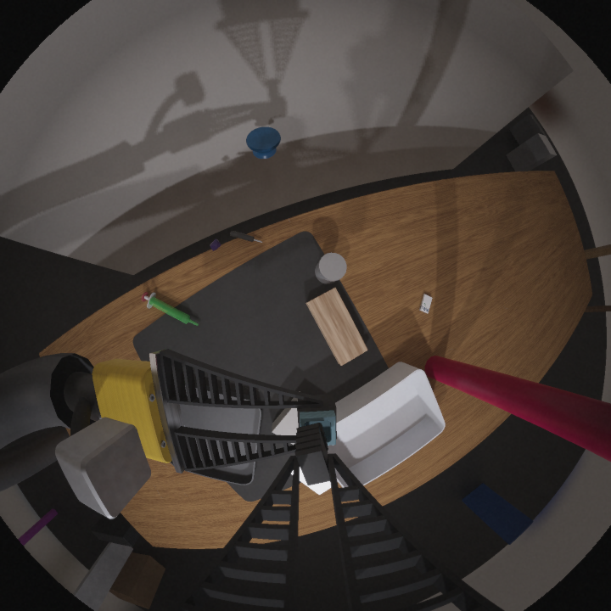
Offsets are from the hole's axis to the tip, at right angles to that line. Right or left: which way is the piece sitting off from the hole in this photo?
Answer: left

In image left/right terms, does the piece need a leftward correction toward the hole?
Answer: No

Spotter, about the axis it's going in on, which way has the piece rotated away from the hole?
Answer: Counterclockwise

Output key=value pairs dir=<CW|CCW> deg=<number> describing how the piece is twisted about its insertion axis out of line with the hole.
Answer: dir=CCW deg=12

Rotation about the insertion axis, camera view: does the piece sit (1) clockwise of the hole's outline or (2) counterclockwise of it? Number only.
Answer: 2

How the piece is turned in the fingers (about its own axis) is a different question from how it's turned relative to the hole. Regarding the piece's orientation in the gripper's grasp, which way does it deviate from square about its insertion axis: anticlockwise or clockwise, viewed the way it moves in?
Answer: Anticlockwise
